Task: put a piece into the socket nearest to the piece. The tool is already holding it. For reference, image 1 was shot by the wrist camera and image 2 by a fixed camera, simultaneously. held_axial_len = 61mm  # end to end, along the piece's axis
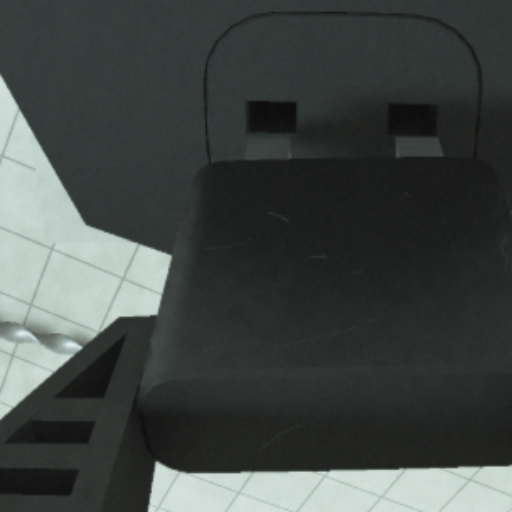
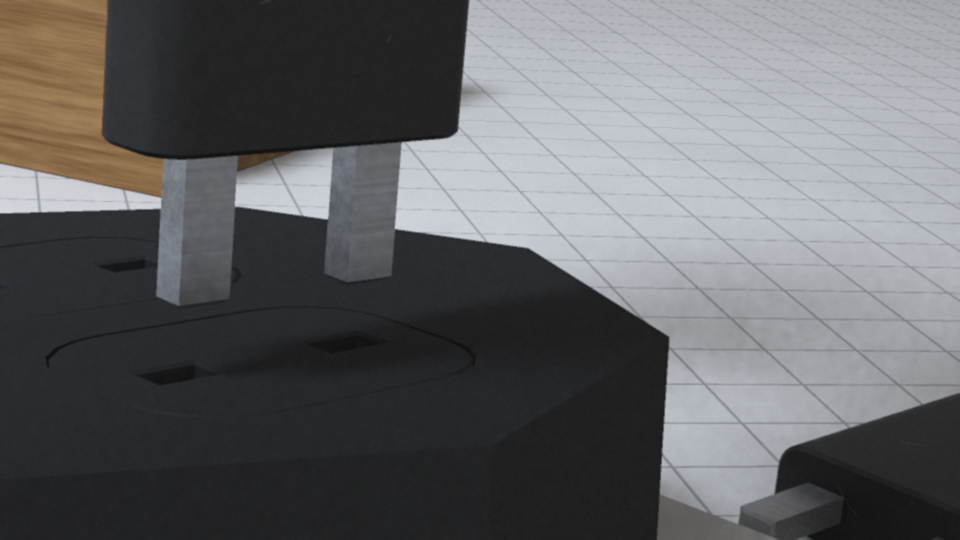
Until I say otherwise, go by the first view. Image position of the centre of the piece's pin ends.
(343, 148)

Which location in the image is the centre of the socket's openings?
(342, 118)

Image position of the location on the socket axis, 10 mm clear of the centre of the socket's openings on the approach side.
(341, 142)

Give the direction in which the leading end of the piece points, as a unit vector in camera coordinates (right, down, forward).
[-0.04, -0.64, 0.77]

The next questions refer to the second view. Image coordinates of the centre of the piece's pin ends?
(278, 290)

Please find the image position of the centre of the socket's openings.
(264, 356)

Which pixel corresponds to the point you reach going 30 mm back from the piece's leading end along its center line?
(296, 9)

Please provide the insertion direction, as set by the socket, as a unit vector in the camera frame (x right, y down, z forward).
[-0.04, 0.97, 0.23]

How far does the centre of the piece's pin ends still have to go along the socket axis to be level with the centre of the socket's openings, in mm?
8 mm

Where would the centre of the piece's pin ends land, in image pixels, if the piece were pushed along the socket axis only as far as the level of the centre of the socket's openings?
(276, 360)

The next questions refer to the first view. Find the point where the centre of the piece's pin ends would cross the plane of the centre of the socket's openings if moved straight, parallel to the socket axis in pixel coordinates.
(343, 130)

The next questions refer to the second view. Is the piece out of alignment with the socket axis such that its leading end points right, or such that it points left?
left

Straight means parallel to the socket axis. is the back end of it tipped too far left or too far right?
right

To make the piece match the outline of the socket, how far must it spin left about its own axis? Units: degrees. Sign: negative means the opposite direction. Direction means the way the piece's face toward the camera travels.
2

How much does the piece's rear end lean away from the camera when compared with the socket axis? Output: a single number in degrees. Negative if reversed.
-1

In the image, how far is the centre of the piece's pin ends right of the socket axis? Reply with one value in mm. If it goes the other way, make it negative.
1

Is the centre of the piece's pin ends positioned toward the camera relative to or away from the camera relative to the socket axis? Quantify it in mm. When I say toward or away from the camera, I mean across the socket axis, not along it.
toward, 1 mm

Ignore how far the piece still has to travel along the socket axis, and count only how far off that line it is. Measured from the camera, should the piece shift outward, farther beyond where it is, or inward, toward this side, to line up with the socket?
Outward
